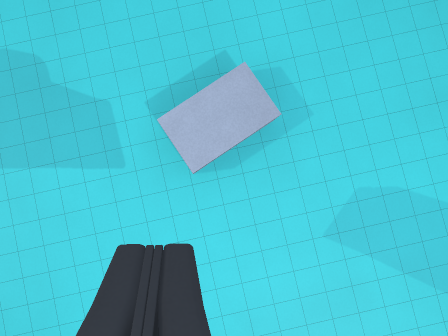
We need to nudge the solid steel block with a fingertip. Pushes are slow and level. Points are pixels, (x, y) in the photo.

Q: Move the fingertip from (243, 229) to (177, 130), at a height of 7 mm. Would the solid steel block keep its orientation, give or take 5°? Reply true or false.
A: false

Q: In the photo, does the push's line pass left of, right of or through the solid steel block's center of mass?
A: Left of it

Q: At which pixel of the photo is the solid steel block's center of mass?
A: (217, 120)

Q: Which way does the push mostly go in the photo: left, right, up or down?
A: up
